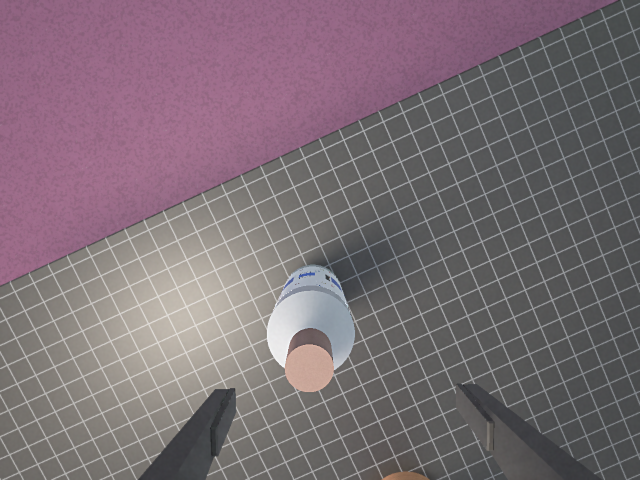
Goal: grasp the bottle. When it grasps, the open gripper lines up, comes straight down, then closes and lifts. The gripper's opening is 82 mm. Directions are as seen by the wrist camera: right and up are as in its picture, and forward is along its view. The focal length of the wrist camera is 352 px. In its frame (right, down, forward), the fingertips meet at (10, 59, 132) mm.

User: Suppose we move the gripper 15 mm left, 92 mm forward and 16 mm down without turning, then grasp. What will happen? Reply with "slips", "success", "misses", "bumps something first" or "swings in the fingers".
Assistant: success

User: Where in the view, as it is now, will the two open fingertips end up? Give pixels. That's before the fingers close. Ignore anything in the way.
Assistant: (246, 358) and (375, 356)

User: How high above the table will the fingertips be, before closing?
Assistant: 171 mm

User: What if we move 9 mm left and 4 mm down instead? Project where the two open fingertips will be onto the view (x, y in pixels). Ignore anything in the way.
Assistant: (211, 411) and (430, 406)

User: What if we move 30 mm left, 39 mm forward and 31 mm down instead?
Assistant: (192, 427) and (362, 424)
